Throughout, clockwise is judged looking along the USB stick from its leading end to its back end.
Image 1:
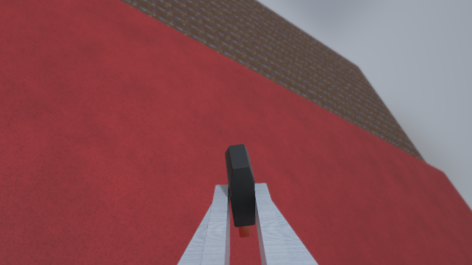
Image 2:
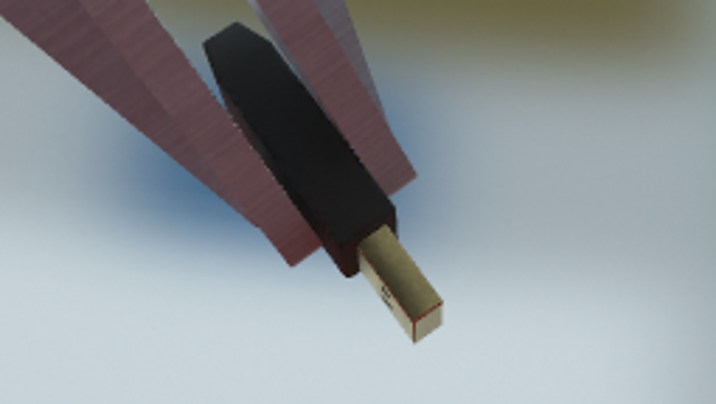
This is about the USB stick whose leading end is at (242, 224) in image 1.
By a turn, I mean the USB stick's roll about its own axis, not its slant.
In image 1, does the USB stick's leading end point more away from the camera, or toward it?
away
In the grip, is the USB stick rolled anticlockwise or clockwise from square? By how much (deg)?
6° clockwise
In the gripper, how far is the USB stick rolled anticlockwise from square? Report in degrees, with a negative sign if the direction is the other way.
-6
